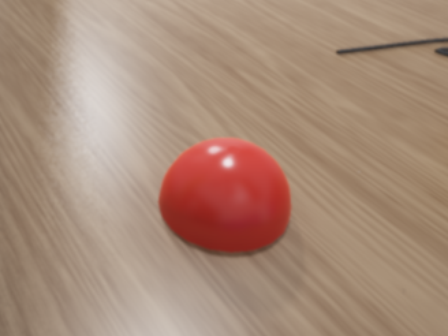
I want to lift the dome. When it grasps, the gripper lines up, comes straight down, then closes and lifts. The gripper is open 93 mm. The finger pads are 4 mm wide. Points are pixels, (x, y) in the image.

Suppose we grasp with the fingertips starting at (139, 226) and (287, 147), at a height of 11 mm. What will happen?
It's held firmly, and lifts cleanly.
